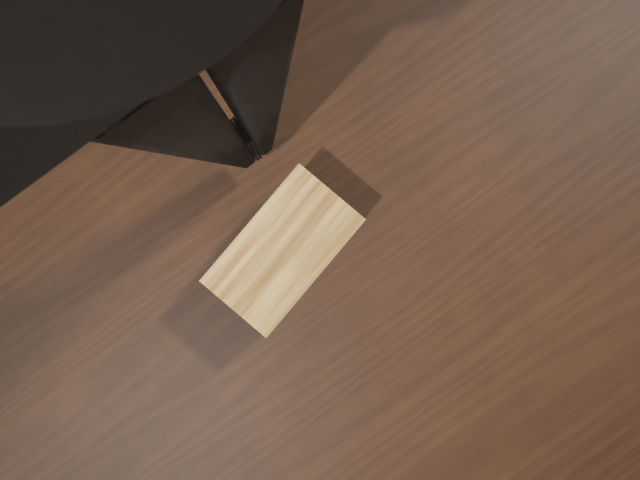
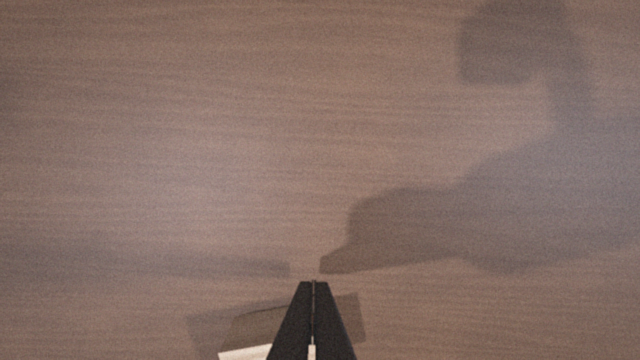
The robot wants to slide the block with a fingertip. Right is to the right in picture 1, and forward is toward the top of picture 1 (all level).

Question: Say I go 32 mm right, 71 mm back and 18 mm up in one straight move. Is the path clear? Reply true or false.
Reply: false
